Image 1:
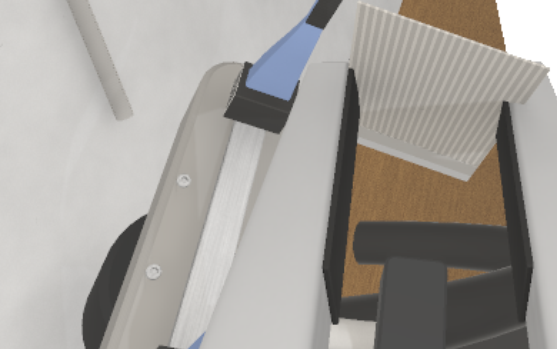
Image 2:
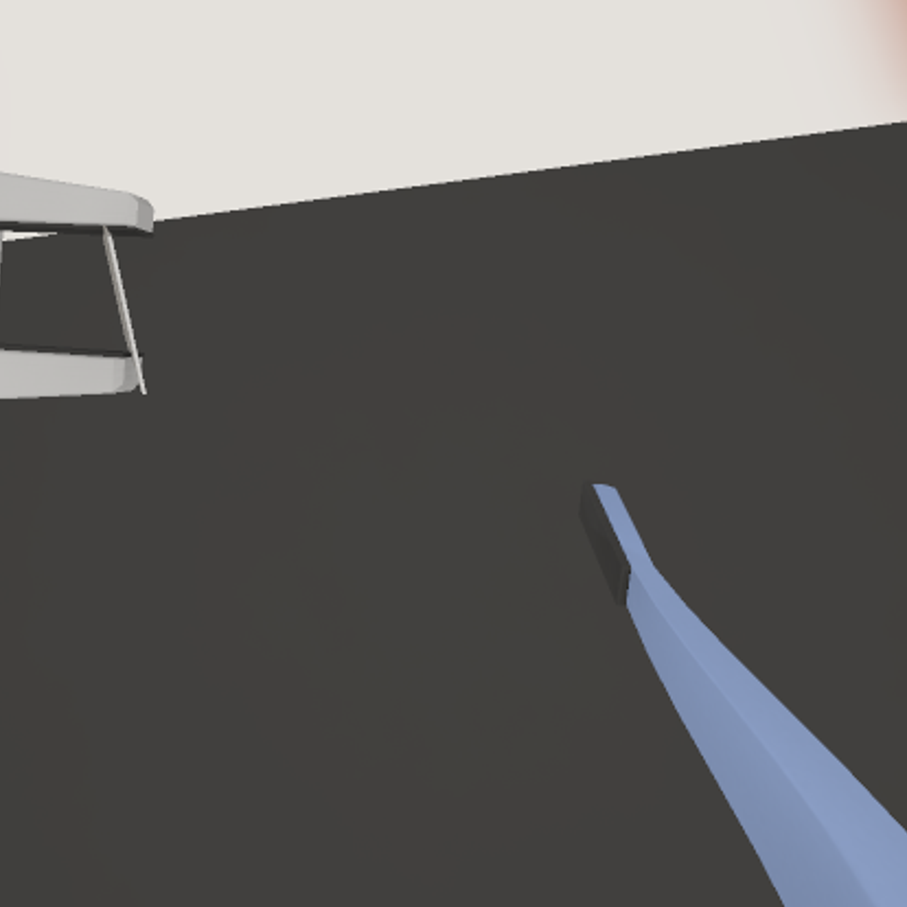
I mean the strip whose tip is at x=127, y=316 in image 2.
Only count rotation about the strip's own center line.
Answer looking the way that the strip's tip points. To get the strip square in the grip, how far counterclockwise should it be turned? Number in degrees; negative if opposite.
18
